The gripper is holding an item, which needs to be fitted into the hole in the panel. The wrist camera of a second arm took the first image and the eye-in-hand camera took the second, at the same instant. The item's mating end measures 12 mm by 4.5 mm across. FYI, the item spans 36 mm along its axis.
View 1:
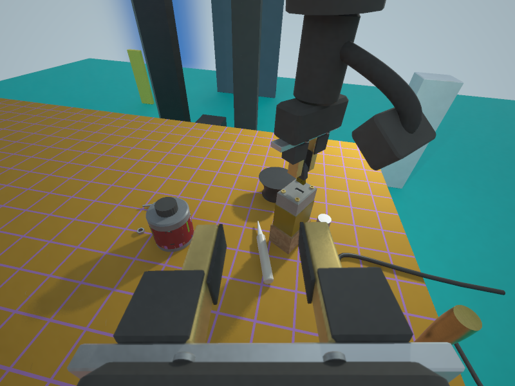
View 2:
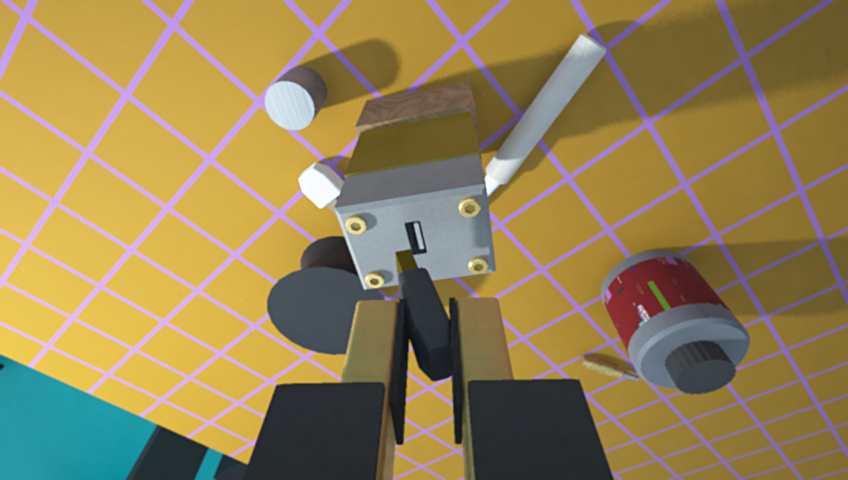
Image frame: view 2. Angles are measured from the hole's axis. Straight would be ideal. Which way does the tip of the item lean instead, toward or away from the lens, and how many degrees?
Away from the lens, 4°

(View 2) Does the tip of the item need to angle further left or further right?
Further right

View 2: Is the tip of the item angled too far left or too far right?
Too far left

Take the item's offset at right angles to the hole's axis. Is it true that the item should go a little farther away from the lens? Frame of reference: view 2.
No

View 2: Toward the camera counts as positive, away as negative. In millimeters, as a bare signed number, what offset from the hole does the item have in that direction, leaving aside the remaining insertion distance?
-2.8

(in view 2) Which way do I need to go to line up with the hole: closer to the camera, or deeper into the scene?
Closer to the camera.

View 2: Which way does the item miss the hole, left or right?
left

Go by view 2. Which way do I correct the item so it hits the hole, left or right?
right

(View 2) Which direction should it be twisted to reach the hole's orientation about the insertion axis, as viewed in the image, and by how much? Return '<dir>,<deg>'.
counterclockwise,8

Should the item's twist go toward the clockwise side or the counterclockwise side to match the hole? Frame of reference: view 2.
counterclockwise
